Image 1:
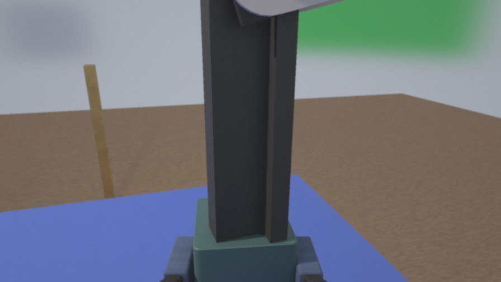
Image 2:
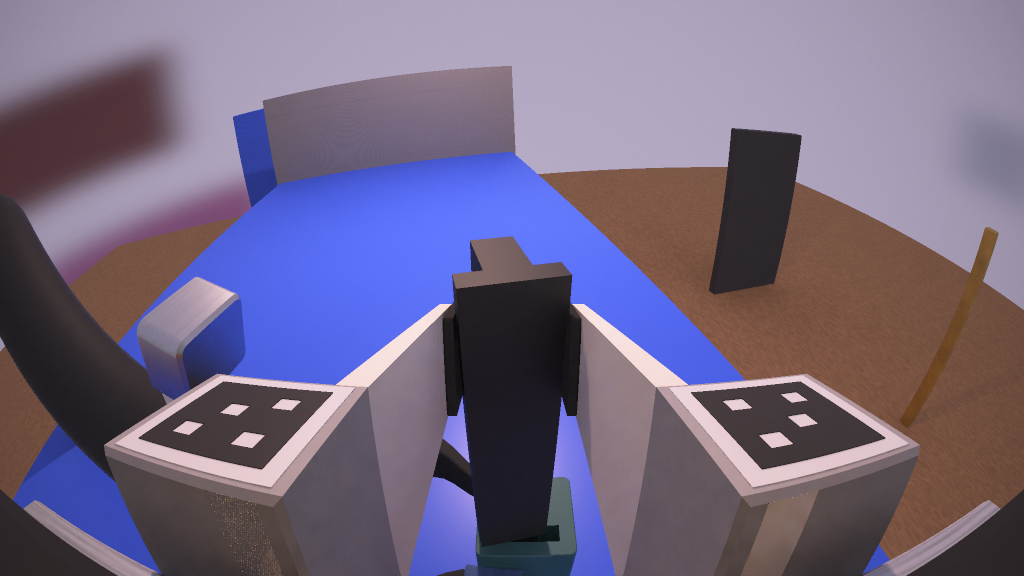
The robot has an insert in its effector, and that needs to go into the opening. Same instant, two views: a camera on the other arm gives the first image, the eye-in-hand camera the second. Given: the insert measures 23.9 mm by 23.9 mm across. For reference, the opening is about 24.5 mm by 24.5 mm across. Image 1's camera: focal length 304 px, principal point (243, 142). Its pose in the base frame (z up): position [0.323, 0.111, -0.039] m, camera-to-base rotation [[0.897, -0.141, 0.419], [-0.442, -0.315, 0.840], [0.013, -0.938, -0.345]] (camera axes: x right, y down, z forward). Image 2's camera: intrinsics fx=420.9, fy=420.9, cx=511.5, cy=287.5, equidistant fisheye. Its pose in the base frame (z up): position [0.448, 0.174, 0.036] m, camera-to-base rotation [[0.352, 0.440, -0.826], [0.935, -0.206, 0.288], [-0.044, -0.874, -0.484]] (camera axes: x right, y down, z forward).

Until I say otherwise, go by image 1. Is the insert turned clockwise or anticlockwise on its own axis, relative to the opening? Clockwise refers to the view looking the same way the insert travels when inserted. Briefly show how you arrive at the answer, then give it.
Across its leading end, its midline runs from (212, 234) to (272, 221)
Matched to the opening, that would run from (211, 229) to (275, 225)
So it's rolled about 14° anticlockwise
Final answer: Anticlockwise
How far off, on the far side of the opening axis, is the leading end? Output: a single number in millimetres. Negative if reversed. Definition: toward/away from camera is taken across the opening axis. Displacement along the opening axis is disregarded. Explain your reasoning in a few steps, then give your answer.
Image 1: leading end at (243, 227), opening at (241, 217)
Image 2: leading end at (506, 514), opening at (525, 514)
Let g be the gap along the axis, d the offset away from image 1's camera, and s the offset to the right in image 1
s ≈ 0.8 mm
In image 1 it looks -3.7 mm out along the axis: 0.85 g + 0.52 d = -3.7
In image 2 it looks -7.3 mm across the axis (right is positive): 1.0 d - 0.04 s = -7.3
Solving: g = 0.1 mm, d = -7.3 mm
Final answer: -7.3
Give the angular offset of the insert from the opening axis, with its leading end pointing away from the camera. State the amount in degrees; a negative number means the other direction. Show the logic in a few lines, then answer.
If it were straight, the insert would be seen about 57° from end-on
It's seen about 57° from end-on
Its tail end leans 57 - 57 = 0°
Final answer: 0
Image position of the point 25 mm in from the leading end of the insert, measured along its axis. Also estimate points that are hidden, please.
(243, 165)
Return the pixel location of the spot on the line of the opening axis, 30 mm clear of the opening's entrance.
(241, 145)
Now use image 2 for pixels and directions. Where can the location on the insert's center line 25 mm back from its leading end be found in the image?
(505, 478)
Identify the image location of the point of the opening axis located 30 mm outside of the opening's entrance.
(527, 469)
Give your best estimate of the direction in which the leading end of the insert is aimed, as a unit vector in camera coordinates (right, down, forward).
[0.00, 0.88, 0.48]
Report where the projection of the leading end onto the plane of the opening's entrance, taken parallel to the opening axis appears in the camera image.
(506, 514)
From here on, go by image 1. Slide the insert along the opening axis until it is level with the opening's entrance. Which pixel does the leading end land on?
(243, 228)
